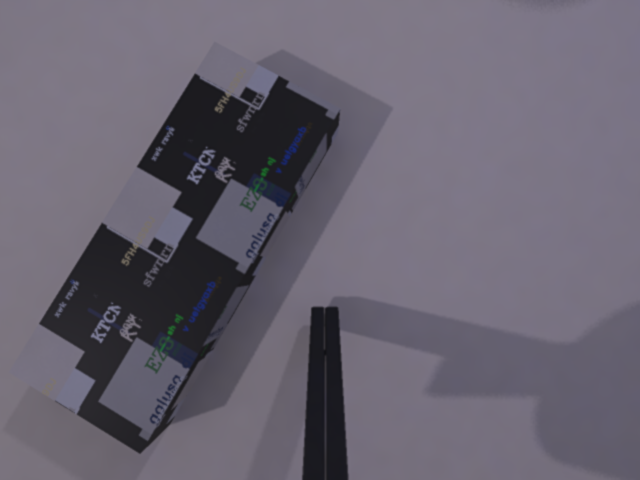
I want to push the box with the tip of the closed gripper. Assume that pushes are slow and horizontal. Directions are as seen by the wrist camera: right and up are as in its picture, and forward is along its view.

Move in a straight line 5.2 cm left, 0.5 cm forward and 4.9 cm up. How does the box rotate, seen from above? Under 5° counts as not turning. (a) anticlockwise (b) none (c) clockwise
a

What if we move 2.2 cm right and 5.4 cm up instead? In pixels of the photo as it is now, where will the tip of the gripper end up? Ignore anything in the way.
(374, 194)

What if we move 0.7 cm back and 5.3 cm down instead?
(325, 443)

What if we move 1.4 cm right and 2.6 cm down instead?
(356, 373)
